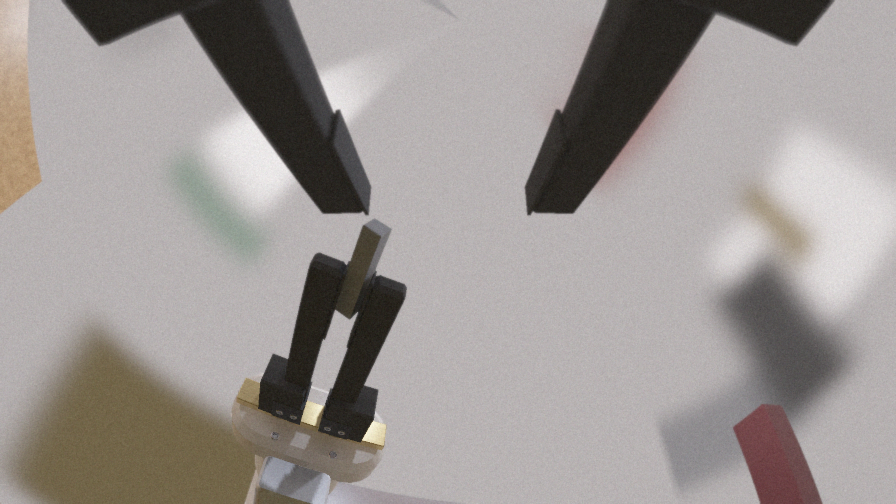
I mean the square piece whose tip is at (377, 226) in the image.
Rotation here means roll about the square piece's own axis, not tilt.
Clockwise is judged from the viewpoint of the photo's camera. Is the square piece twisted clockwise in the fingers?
yes
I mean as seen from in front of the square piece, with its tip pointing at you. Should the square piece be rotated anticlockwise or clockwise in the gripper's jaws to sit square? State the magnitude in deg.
anticlockwise, 22°
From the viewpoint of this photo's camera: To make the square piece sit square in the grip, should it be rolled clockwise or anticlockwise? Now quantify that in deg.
anticlockwise, 22°
